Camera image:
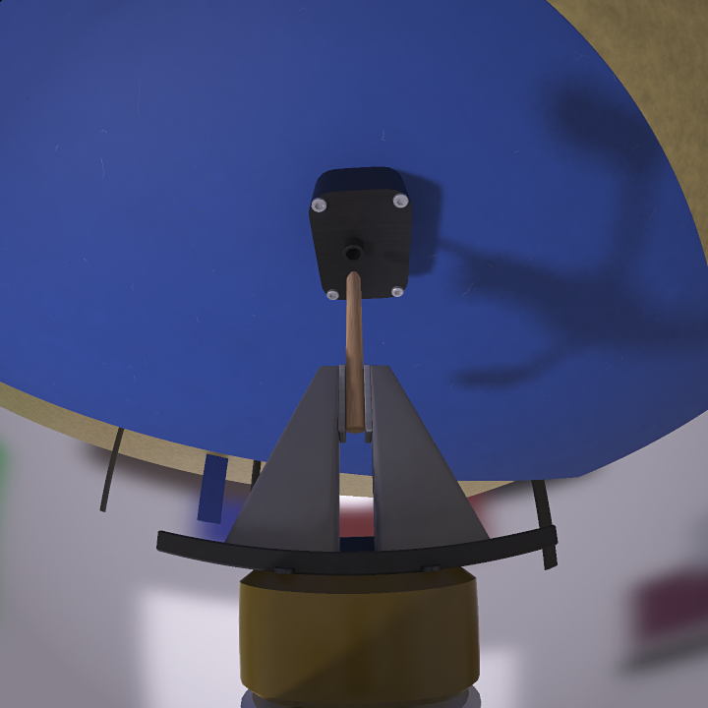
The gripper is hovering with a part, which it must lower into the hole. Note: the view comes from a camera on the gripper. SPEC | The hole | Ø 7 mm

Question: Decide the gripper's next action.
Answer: It's lined up and straight, so push it straight in.

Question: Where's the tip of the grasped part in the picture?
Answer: (353, 274)

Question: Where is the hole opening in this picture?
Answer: (353, 254)

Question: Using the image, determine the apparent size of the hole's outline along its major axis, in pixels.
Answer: 15

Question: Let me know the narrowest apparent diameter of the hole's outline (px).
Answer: 12

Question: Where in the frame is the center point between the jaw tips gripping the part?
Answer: (354, 372)

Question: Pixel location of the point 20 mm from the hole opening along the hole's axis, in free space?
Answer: (353, 282)

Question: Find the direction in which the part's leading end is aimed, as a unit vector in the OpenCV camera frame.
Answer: [-0.02, -0.81, 0.58]

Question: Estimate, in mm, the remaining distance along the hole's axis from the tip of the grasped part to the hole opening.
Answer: 14.5 mm

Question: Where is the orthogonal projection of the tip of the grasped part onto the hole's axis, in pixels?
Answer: (353, 273)

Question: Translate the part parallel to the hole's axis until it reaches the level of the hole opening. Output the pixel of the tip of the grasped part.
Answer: (353, 254)

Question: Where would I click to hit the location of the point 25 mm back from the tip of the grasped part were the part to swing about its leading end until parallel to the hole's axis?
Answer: (354, 316)
